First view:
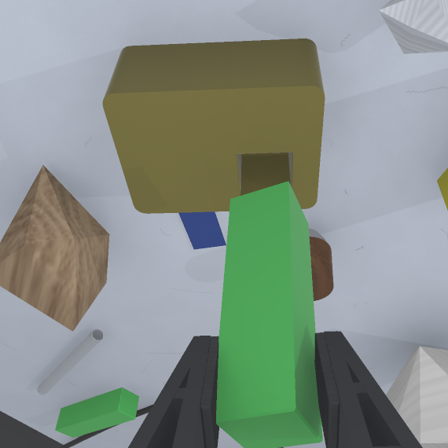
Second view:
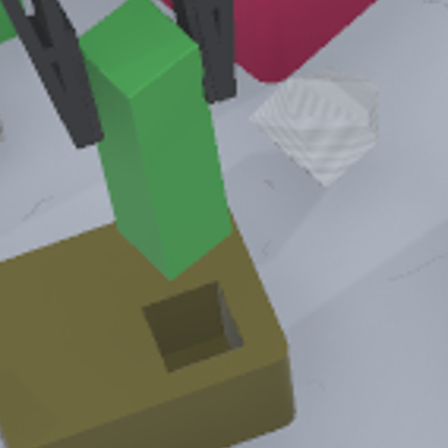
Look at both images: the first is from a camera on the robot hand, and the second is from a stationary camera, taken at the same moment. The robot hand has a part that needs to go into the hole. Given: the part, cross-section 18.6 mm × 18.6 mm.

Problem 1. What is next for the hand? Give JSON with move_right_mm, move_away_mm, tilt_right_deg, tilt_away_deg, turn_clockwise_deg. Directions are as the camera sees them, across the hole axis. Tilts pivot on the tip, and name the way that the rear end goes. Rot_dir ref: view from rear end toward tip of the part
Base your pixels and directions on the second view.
{"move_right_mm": 0.1, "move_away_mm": -8.2, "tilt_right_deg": 1, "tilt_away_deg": 0, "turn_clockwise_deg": 20}
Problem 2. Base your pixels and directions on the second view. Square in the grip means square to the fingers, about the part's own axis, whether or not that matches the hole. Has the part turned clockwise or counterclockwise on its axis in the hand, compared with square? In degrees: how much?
counterclockwise, 20°
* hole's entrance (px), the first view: [265, 175]
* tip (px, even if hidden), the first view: [270, 210]
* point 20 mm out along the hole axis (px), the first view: [265, 214]
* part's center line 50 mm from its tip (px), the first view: [269, 351]
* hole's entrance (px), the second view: [192, 325]
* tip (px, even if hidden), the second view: [175, 232]
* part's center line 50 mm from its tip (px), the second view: [147, 101]
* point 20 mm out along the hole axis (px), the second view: [184, 279]
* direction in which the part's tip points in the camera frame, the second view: [0.06, 0.33, 0.94]
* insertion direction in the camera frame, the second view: [0.04, 0.34, 0.94]
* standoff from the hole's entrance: 27 mm
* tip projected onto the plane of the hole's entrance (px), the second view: [186, 295]
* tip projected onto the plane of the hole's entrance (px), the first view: [268, 156]
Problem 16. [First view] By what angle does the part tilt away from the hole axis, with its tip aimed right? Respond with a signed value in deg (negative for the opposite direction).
1
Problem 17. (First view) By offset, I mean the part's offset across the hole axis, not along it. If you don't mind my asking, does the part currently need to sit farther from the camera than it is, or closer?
farther
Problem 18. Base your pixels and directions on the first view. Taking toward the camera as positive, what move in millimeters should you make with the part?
-8 mm
